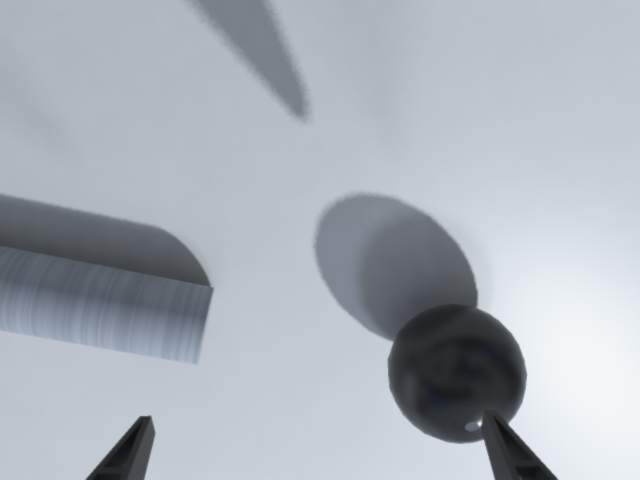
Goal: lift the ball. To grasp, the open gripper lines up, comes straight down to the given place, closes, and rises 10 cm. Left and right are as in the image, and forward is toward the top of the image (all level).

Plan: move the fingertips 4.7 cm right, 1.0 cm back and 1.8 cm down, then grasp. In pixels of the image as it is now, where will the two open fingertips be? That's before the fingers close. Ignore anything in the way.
(330, 397) and (617, 393)

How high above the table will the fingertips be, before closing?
4.2 cm

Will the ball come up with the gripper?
No.
